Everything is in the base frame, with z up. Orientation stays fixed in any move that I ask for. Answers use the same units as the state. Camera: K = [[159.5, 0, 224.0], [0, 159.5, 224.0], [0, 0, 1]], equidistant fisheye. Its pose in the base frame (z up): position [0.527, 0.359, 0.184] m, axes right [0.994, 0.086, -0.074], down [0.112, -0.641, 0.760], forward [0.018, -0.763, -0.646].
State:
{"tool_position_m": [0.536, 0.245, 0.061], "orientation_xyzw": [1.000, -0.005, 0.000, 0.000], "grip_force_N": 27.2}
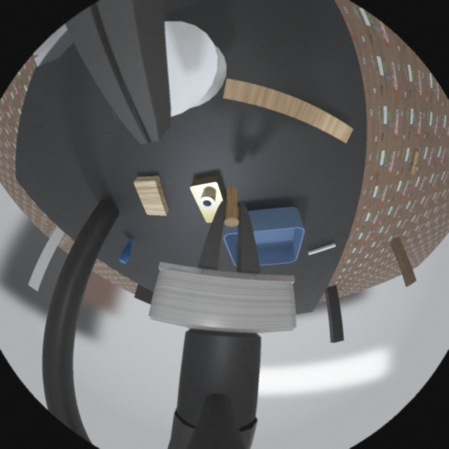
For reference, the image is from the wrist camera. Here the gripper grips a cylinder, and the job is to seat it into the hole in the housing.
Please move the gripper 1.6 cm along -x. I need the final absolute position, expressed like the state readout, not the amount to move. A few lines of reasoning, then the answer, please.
Now at [0.536, 0.245, 0.061]
Move by [-0.016, 0.000, 0.000]
x: 0.536 - 0.016 = 0.520
y: 0.245 + 0.000 = 0.245
z: 0.061 + 0.000 = 0.061
So: [0.520, 0.245, 0.061]
